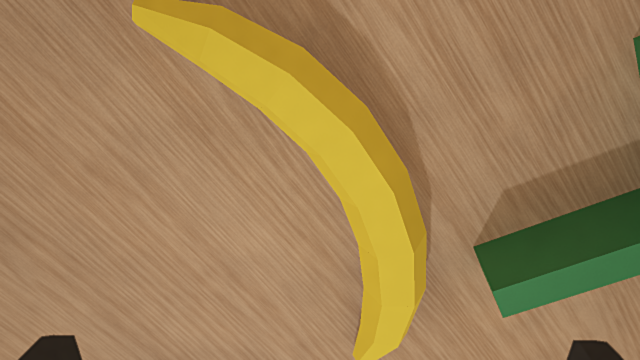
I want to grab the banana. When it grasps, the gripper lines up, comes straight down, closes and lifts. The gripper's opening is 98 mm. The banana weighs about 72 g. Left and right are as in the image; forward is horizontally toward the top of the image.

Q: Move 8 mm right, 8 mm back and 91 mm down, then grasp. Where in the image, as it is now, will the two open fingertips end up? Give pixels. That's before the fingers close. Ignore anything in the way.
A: (213, 173) and (479, 175)

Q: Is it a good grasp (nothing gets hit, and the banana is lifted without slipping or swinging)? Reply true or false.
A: false
